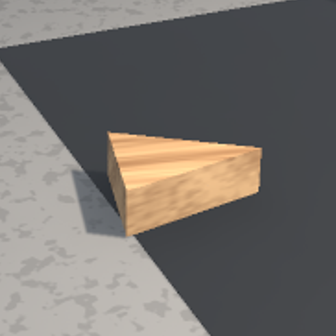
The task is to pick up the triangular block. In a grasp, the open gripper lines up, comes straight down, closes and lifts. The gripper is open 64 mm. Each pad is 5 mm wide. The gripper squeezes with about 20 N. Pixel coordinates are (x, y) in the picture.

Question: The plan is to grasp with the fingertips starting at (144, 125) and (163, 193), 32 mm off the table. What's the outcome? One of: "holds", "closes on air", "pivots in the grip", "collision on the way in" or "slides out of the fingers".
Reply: closes on air
